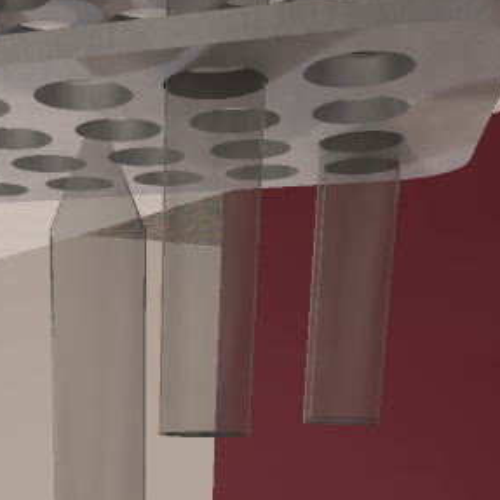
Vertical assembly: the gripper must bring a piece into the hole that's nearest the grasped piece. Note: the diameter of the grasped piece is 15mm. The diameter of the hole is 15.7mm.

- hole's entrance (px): (83, 96)
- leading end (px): (96, 137)
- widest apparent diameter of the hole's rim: 99 px
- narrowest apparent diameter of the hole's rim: 31 px
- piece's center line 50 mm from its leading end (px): (99, 470)
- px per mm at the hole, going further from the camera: 2.0
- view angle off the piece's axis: 72.6°
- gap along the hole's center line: 7.4 mm
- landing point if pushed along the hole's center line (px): (96, 82)
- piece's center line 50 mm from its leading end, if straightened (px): (97, 469)
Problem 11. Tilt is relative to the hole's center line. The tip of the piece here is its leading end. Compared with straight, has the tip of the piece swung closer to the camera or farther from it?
farther
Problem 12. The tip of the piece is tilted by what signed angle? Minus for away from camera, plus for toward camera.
-4.1°
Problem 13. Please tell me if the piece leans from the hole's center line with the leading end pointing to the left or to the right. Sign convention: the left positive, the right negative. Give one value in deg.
0.4
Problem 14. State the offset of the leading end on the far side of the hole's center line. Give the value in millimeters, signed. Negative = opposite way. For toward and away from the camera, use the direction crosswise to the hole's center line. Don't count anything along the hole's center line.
-6.8
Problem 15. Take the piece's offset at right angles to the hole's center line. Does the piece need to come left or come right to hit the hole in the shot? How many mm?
Left, 2.1 mm
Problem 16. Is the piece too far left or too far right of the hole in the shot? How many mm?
Right, 2.1 mm
